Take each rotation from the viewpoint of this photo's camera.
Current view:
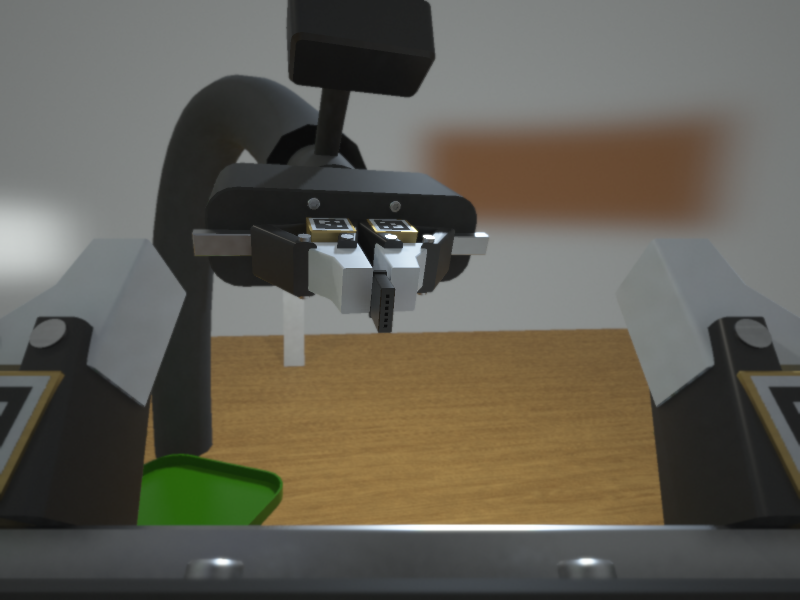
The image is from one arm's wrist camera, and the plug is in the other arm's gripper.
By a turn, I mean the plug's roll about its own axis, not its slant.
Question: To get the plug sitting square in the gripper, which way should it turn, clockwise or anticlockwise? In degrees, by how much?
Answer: 0.1 deg anticlockwise
